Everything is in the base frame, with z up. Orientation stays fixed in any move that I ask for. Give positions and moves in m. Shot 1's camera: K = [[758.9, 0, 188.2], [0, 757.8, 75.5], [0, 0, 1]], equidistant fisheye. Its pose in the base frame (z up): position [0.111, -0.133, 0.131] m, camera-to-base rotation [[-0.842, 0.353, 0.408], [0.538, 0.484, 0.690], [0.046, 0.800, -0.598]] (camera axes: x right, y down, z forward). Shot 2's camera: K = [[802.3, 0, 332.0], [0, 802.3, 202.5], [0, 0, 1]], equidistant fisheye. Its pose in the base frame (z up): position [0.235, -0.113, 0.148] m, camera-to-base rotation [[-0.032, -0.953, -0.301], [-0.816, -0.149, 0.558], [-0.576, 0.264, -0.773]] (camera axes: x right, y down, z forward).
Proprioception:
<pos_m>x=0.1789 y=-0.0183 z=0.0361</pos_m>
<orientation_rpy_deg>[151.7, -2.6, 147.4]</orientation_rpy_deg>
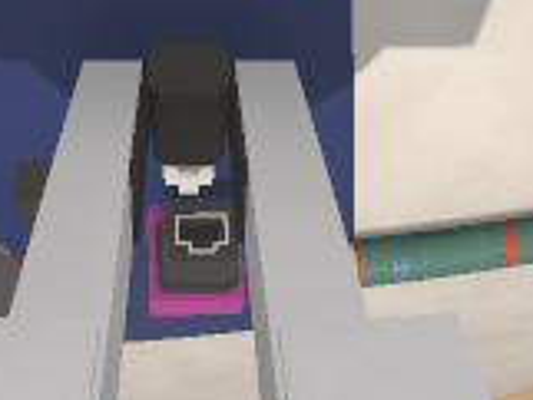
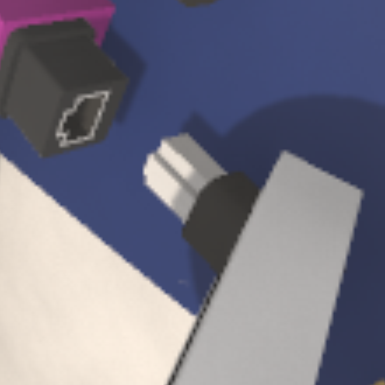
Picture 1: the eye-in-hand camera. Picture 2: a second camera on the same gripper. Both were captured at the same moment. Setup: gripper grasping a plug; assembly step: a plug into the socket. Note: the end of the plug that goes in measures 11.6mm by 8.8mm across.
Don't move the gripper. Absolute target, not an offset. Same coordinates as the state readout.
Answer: x=0.1789 y=-0.0183 z=0.0361
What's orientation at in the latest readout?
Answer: [151.7, -2.6, 147.4]
